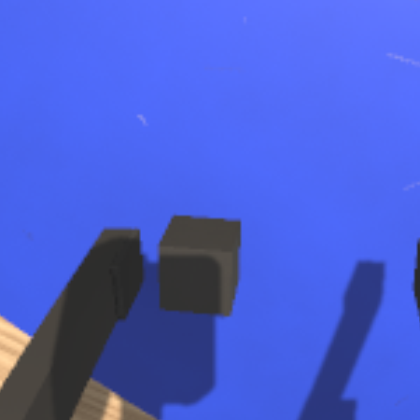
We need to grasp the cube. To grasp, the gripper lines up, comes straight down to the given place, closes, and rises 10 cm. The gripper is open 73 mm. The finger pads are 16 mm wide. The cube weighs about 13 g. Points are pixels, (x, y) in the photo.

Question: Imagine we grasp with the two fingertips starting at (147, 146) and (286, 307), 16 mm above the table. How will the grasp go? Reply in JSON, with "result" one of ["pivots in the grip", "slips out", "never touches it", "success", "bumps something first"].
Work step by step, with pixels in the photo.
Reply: Way in: clear.
The fingers overlap it by 8 mm from their tips.
They meet a corner or a slope.
That's too steep for friction to hold.
Answer: {"result": "slips out"}
